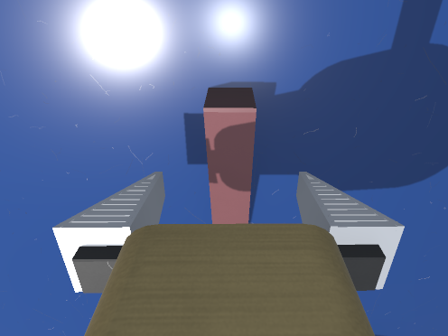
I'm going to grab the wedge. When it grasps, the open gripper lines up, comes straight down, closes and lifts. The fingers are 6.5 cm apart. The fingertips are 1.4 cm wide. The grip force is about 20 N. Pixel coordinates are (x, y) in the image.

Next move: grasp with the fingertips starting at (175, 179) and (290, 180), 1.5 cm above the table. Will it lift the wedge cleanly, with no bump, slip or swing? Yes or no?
Yes
